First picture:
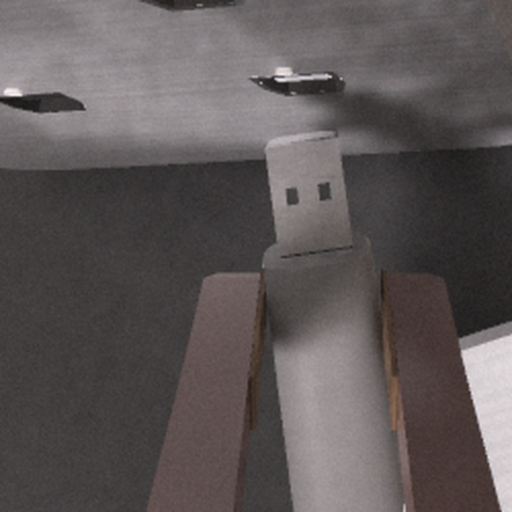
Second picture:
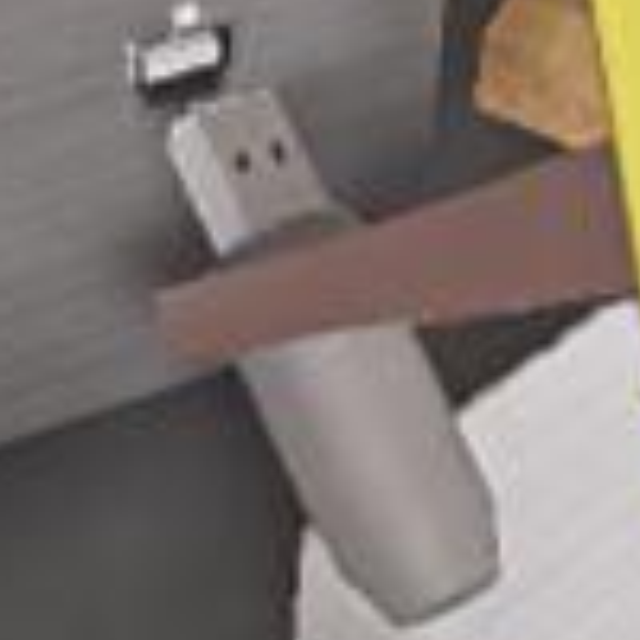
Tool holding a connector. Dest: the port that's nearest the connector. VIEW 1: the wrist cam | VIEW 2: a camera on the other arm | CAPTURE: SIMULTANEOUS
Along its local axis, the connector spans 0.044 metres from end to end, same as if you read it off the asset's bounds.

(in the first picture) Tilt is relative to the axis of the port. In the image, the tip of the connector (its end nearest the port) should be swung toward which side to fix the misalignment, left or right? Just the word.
right

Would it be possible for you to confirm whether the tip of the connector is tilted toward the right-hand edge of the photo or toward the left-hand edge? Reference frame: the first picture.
It is tilted toward the left-hand edge.

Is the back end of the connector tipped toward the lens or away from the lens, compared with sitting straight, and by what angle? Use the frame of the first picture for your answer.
Away from the lens, 17.2°

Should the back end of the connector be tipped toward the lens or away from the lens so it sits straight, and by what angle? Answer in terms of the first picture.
Toward the lens, 17.2°
